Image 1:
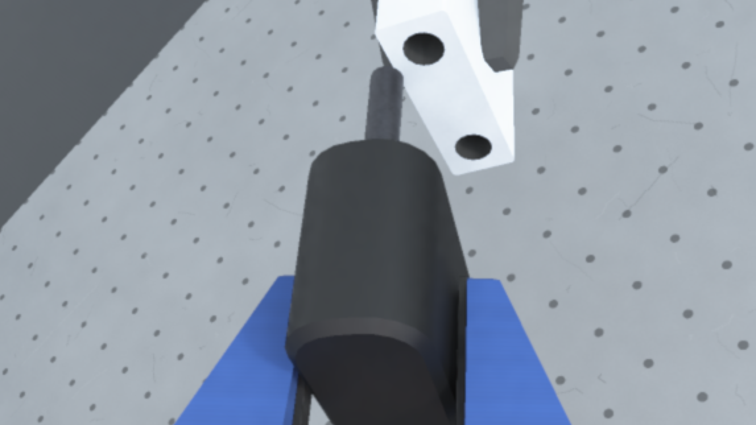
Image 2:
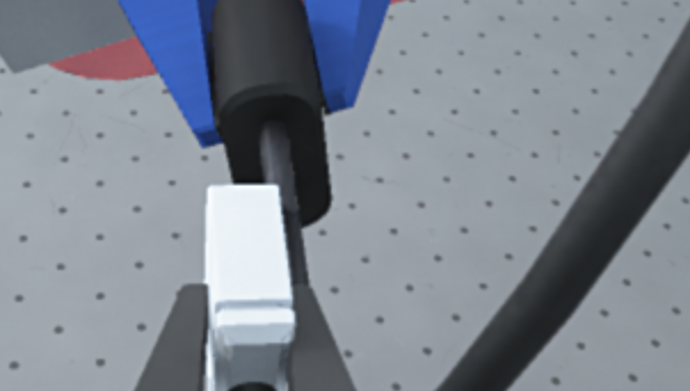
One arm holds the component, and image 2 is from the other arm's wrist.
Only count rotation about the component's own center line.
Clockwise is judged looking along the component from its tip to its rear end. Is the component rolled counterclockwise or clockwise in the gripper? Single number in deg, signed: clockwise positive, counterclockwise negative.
+10
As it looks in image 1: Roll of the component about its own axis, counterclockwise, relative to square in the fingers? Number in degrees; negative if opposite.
+10
